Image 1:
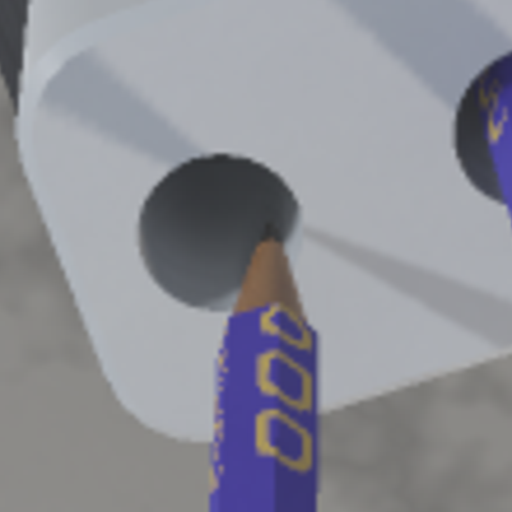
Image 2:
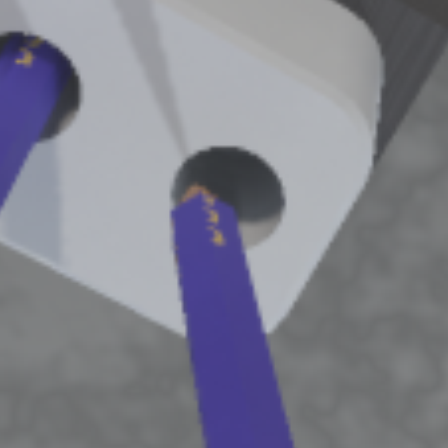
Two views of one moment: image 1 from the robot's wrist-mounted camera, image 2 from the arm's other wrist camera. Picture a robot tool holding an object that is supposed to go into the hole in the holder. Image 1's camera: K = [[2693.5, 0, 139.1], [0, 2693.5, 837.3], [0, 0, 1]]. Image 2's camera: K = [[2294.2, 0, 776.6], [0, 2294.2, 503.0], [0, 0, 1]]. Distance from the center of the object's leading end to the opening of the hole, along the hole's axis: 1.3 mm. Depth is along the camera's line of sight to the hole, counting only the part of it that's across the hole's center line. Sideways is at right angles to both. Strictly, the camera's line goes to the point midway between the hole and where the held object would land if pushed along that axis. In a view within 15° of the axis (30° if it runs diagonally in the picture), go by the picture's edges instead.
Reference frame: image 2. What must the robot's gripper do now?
Tilt the object's rear end 8 degrees left and 7 degrees farther from the camera, pivoting on its leading end. Shift the object 4.0 mm right. Then slide it straight in.
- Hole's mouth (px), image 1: [220, 234]
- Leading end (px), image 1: [271, 224]
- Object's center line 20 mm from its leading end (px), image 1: [266, 374]
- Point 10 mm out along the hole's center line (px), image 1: [223, 286]
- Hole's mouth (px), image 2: [228, 198]
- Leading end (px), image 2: [194, 185]
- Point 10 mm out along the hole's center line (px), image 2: [219, 229]
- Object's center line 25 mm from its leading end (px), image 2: [207, 249]
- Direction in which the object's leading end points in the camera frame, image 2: [-0.28, -0.39, 0.88]
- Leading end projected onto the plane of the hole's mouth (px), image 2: [196, 181]
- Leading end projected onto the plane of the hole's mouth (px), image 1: [270, 217]
